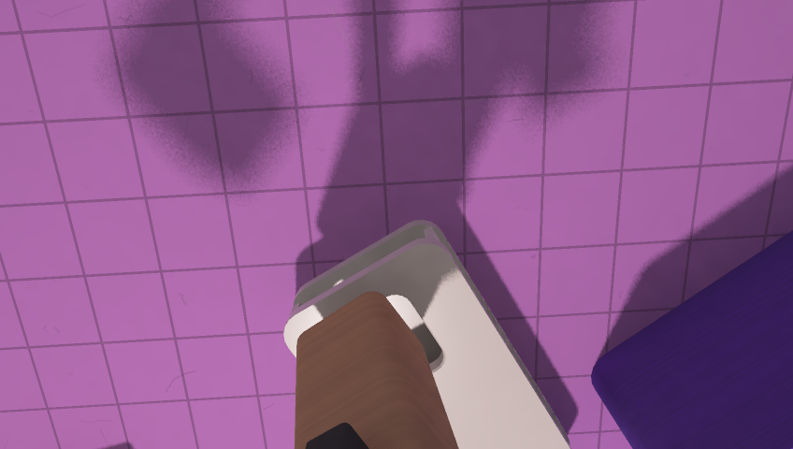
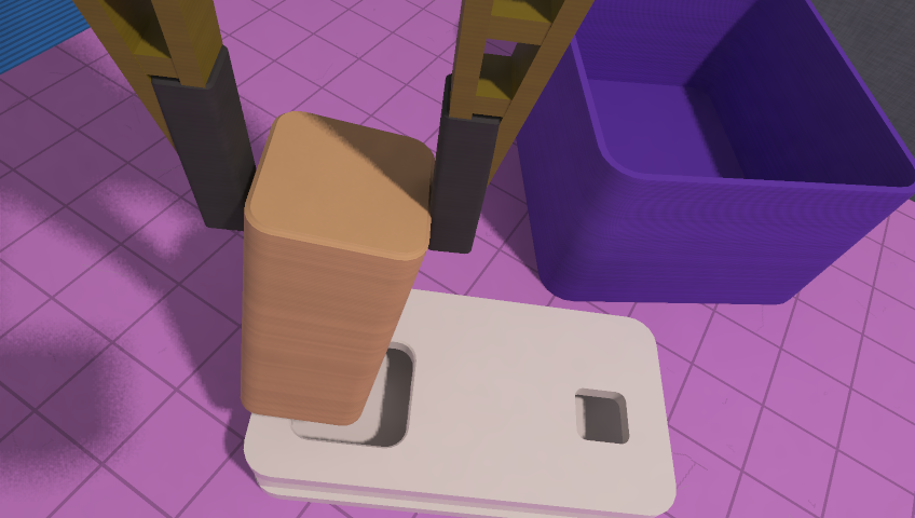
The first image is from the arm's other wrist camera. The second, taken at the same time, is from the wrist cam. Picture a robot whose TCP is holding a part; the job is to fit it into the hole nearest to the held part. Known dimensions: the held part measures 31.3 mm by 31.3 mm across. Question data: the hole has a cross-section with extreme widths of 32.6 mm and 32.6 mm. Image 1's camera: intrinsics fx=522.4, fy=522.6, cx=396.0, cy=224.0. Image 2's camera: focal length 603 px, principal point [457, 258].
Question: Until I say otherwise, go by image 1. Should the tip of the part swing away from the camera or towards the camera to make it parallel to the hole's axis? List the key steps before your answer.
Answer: If it were straight, the part would be seen about 31° from end-on
It's seen about 36° from end-on
Its tail end leans 36 - 31 = 5° away from the camera, so its tip points towards the camera
Answer: away
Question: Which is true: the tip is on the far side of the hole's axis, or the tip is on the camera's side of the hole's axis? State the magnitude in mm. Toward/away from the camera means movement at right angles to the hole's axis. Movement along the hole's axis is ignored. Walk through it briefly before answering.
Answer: Image 1: tip at [361, 345], hole at [385, 349]
Image 2: tip at [309, 366], hole at [355, 386]
Let g be the gap along the axis, d the offset away from image 1's camera, and s the offset to the right in image 1
s ≈ -7.8 mm
In image 1 it looks -1.2 mm out along the axis: 0.52 g + 0.85 d + 0.03 s = -1.2
In image 2 it looks 5.5 mm out along the axis: 0.38 g - 0.61 d + 0.69 s = 5.5
Solving: g = 13.5 mm, d = -9.4 mm
Answer: camera's side, 9.4 mm
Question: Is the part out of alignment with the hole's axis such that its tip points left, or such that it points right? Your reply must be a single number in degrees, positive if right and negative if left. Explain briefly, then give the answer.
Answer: Tip at [361, 345]
30 mm back along its center line: [373, 414]
If it were straight, that would be at [357, 407]
The difference has a component of 15.9 px right
At about 3.89 px/mm, that's 15.9 / 3.89 = 4.1 mm
Its tail end leans asin(4.1 / 30) = 8° that way, so its tip points left
Answer: -8
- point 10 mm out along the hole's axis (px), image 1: [385, 365]
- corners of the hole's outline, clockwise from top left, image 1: [318, 336], [401, 289], [450, 362], [370, 404]
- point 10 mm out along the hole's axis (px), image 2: [355, 373]
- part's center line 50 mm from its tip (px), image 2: [332, 256]
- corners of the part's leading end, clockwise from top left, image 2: [266, 311], [369, 329], [356, 426], [240, 409]
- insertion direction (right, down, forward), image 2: [-0.15, 0.56, 0.82]
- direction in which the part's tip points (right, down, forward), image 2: [-0.28, 0.60, 0.75]
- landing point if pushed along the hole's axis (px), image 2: [312, 386]
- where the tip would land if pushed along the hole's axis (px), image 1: [362, 324]
